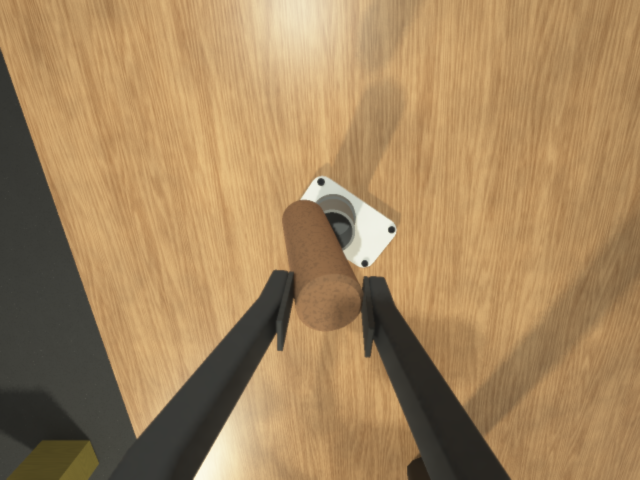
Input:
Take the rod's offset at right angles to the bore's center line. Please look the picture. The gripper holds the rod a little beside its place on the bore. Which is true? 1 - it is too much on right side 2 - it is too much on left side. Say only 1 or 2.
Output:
2
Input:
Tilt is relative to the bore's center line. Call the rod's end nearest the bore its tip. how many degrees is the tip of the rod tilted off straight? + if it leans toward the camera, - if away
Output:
+3°
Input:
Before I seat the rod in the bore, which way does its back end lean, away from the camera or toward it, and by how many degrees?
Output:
Away from the camera, by 3 degrees.
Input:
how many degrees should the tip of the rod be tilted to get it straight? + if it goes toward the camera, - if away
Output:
-3°
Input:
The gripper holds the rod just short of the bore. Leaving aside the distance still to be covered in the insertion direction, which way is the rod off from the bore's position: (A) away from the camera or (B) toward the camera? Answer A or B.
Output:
B
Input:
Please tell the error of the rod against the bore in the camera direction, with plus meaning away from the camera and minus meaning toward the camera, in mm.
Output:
-9 mm
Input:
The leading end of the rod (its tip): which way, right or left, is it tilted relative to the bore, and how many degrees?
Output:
Left, 13°
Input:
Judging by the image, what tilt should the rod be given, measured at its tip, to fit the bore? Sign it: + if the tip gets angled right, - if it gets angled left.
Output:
13°
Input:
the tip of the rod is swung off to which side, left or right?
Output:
left
